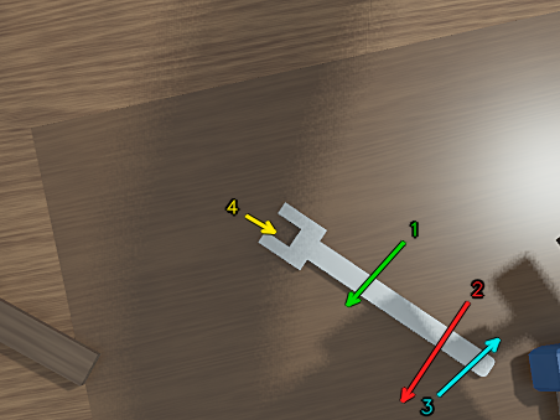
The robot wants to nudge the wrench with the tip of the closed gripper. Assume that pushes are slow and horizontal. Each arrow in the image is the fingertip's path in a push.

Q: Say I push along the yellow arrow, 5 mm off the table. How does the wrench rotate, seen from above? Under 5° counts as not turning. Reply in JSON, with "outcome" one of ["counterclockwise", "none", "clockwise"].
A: {"outcome": "none"}
